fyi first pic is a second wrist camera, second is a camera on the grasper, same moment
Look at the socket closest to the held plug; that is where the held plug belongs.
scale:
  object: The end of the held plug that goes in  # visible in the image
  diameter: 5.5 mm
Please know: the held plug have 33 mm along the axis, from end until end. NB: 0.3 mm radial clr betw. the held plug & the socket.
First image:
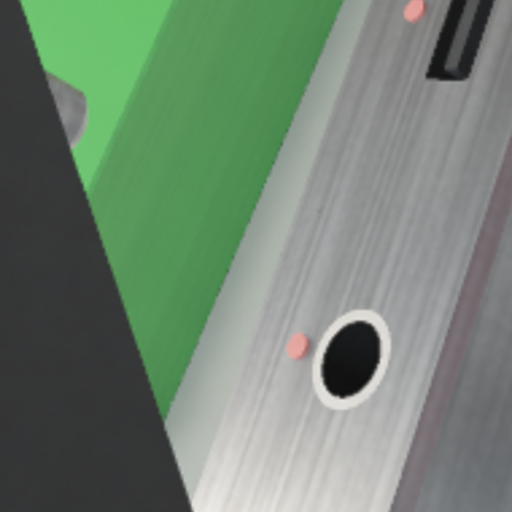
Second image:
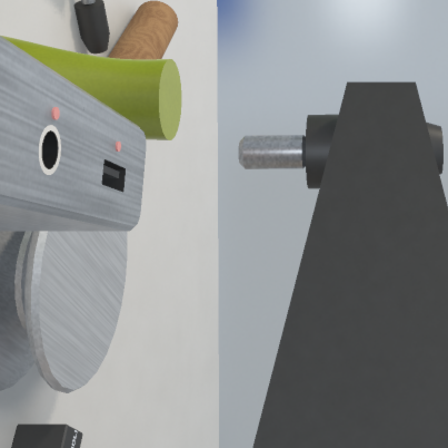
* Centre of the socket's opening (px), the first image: [351, 359]
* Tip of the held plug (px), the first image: [70, 129]
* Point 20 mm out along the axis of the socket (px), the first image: [145, 245]
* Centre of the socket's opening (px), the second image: [49, 150]
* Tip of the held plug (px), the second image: [240, 152]
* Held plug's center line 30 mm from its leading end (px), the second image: [425, 150]
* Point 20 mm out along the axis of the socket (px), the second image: [178, 150]
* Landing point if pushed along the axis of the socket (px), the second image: [62, 152]
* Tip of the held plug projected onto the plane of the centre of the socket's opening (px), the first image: [367, 299]
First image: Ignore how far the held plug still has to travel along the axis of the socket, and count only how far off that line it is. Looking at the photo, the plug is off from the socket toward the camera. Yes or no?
No
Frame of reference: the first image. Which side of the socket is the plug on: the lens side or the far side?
the far side
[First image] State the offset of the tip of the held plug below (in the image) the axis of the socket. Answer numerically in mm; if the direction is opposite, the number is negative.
-4
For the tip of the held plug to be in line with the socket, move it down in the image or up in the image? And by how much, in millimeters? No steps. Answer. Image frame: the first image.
Down, 4 mm
